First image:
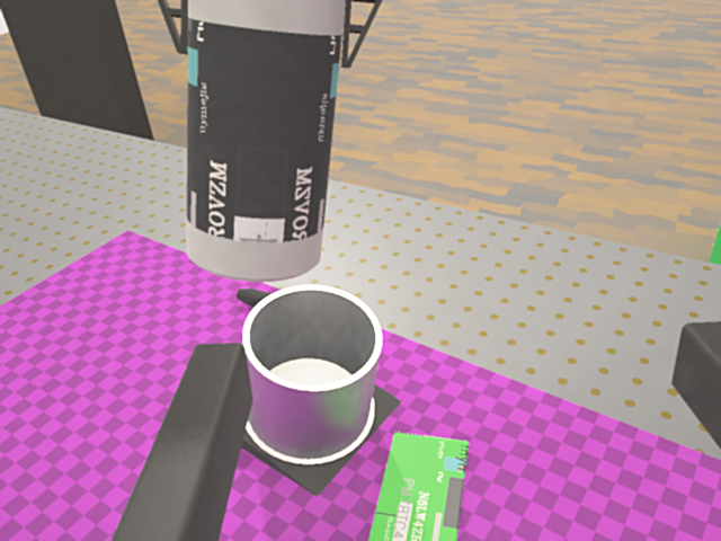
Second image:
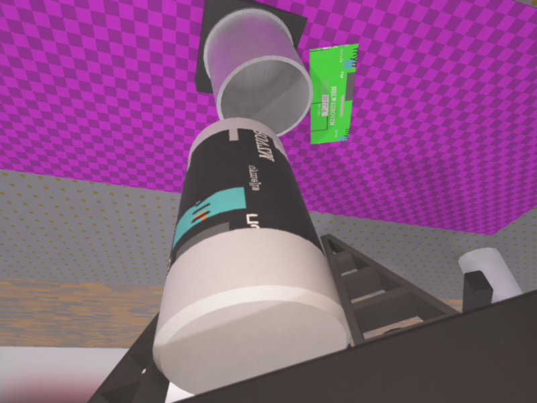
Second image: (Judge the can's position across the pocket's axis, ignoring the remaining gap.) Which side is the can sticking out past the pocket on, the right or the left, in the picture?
left

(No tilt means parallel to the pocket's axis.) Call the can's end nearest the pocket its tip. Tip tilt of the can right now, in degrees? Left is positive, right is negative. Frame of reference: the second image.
-2°

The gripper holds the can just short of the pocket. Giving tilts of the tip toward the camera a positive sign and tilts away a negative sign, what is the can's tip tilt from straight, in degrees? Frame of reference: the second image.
-19°

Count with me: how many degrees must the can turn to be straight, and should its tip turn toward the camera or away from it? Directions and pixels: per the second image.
19 degrees, toward the camera.
